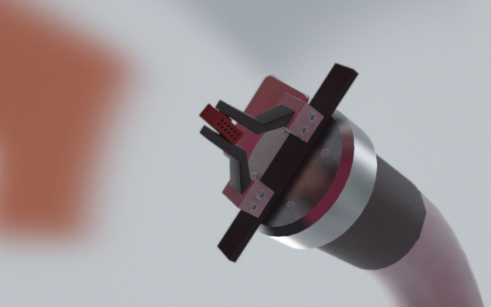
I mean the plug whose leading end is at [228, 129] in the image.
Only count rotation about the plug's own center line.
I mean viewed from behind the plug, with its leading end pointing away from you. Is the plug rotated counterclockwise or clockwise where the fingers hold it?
counterclockwise

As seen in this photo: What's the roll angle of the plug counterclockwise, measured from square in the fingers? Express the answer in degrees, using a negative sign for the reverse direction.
-9

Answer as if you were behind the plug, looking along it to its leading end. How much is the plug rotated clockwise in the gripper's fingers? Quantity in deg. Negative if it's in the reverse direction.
-9
